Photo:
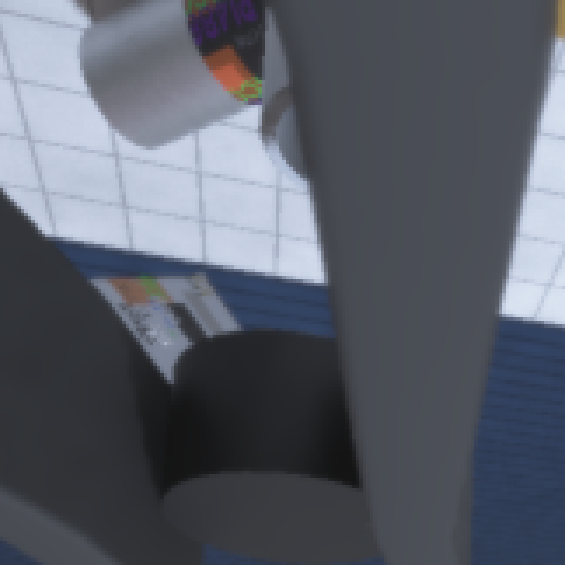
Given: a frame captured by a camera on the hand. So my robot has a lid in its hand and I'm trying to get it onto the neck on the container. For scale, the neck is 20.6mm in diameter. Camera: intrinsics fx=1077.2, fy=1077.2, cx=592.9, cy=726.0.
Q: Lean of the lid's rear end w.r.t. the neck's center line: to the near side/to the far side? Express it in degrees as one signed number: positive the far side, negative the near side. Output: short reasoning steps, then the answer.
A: If it were straight, the lid would be seen about 62° from end-on
It's seen about 62° from end-on
Its rear end leans 62 - 62 = 0°
Answer: 0
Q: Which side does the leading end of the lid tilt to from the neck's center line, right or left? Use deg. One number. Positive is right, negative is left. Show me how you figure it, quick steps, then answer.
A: Leading end at (296, 391)
10 mm back along its center line: (291, 479)
If it were straight, that would be at (291, 479)
The difference has a component of 0.0 px right
At about 9.99 px/mm, that's 0.0 / 9.99 = 0.0 mm
Its rear end leans asin(0.0 / 10) = 0° that way
Answer: 0
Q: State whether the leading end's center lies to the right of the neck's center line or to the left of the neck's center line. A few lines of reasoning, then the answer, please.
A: Leading end at (296, 391), neck at (353, 150)
Gap along the axis ≈ 30.7 mm
Pushed straight on, it lands at (311, 140)
Its miss has a component of 42.4 px left
Scale that way ≈ 9.27 px/mm
Offset = 42.4 / 9.27 = 4.6 mm
Answer: left
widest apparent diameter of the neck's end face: 182 px
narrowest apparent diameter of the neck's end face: 121 px
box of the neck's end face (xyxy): [263, 82, 441, 208]
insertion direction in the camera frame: [0.00, -0.98, 0.20]
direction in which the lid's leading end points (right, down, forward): [0.00, -0.98, 0.20]
